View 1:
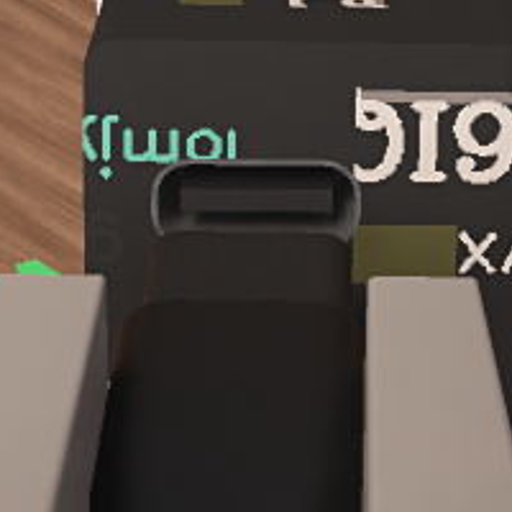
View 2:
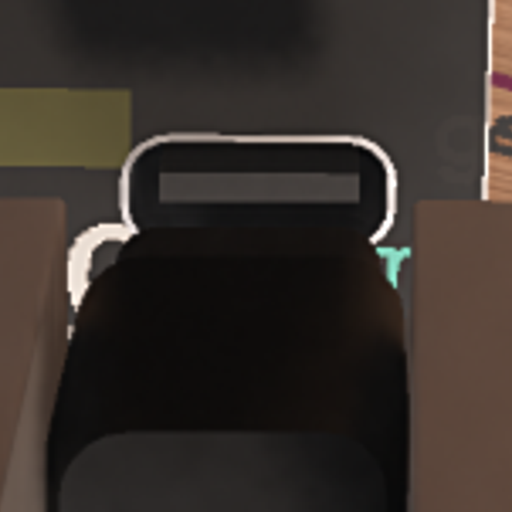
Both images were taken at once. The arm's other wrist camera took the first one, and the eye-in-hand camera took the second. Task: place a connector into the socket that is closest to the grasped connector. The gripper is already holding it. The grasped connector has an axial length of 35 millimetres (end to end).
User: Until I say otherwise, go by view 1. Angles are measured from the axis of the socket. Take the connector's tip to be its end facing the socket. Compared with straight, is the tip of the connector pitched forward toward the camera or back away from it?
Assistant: The tip is pitched forward toward the camera.
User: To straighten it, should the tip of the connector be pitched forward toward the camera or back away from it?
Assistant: The tip should be pitched back away from the camera.
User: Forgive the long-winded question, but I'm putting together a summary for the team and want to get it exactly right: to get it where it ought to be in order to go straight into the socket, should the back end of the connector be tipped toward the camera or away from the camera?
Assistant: Toward
